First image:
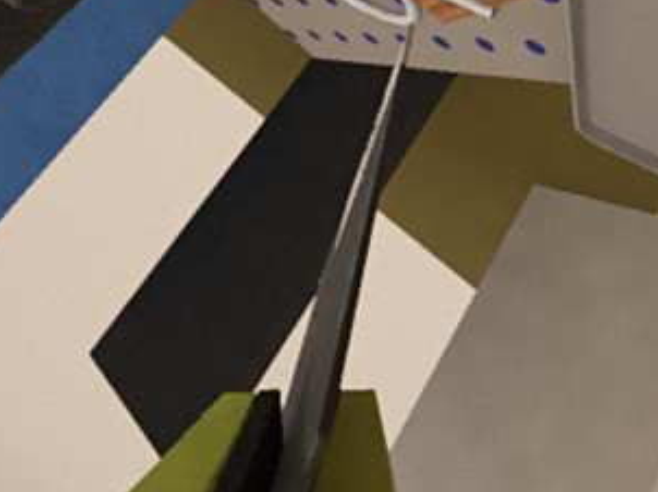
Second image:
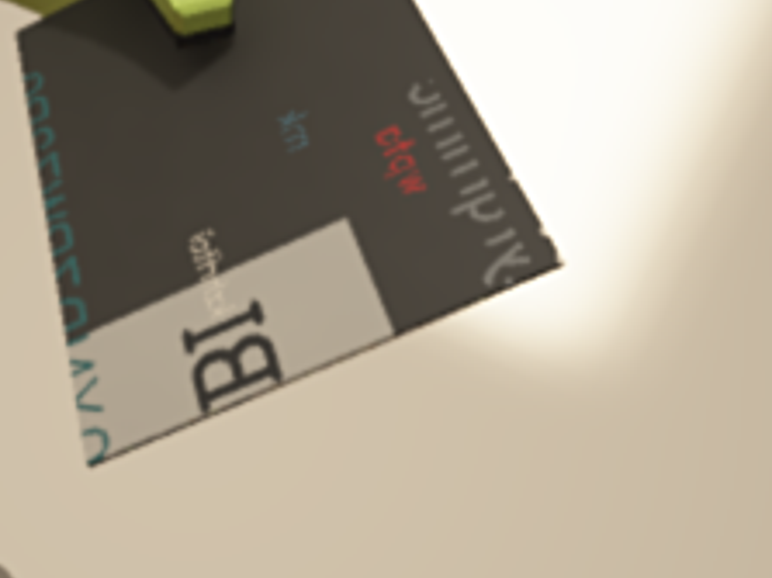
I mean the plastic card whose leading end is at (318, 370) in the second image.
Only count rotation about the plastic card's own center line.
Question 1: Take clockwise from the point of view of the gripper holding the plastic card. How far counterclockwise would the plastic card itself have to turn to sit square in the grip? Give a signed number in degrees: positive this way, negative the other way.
21

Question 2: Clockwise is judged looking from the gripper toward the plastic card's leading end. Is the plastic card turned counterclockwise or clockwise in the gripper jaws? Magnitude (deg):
Clockwise, 21°

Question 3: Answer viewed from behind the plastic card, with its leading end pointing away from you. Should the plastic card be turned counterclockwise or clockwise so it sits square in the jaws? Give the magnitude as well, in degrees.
Counterclockwise, 21°
